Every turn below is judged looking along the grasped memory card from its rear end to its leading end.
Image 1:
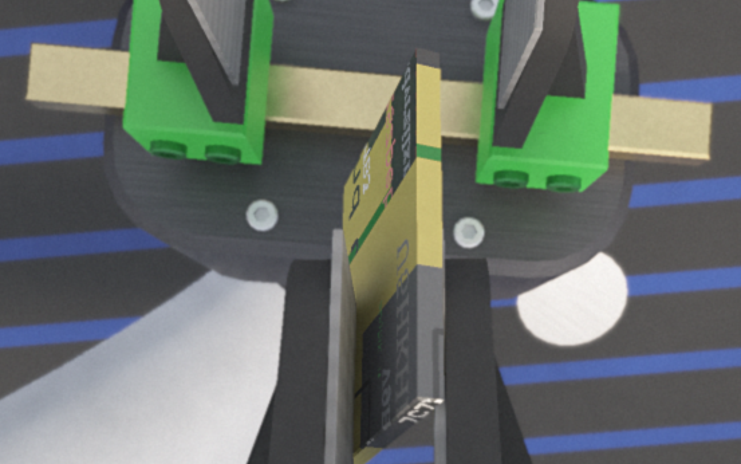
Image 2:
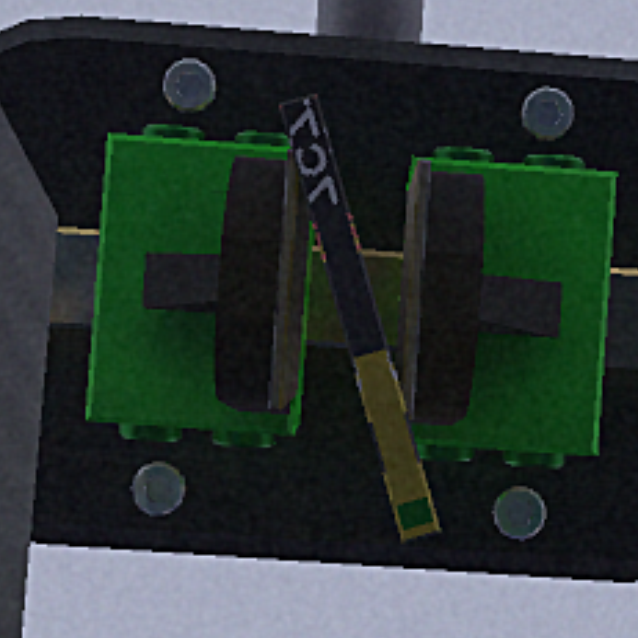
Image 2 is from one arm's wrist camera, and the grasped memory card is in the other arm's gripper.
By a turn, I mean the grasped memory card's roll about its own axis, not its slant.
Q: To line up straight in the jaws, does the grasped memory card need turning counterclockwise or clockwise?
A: Counterclockwise

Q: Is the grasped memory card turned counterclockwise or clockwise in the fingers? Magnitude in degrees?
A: Clockwise, 20.0 degrees
